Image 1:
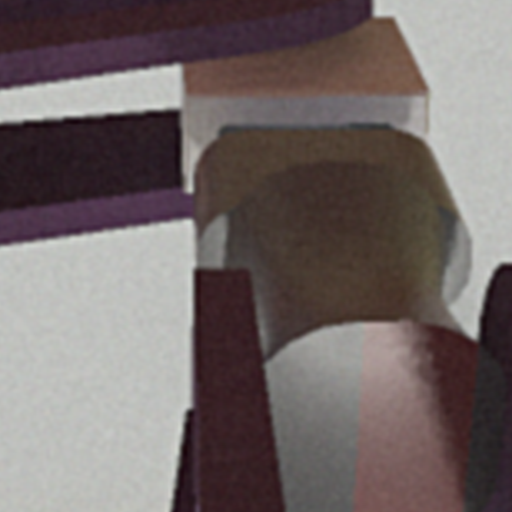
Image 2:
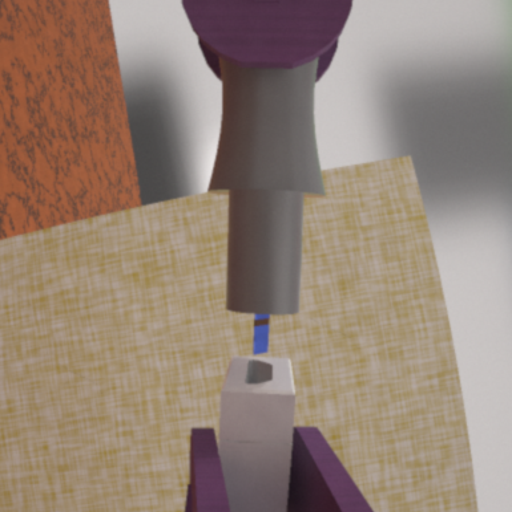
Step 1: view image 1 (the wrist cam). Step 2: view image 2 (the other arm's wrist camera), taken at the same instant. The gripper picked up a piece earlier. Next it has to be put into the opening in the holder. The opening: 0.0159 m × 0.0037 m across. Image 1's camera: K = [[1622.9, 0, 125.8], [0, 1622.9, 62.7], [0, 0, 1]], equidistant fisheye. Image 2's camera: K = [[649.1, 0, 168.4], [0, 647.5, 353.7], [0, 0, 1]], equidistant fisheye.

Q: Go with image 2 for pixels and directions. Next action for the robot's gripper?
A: It's lined up and straight, so push it straight in.
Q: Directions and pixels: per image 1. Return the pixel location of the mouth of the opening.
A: (307, 143)
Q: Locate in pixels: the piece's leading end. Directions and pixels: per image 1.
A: (310, 158)
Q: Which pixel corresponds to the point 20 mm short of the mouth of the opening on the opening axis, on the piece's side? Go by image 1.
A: (328, 235)
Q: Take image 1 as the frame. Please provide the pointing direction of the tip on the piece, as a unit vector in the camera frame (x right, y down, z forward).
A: [0.02, -0.31, 0.95]
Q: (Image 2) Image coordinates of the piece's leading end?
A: (261, 345)
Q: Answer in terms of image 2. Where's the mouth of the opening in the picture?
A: (259, 371)
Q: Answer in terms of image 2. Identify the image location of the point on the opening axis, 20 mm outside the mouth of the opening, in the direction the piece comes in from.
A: (265, 230)
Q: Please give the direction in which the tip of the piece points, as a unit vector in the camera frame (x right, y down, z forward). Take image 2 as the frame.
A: [-0.02, 0.98, 0.20]
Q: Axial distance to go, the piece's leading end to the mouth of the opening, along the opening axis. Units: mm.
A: 3.7 mm
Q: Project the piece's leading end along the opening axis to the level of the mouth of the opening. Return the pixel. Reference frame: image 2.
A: (259, 371)
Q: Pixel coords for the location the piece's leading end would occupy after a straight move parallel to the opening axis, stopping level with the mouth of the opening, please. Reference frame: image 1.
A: (307, 143)
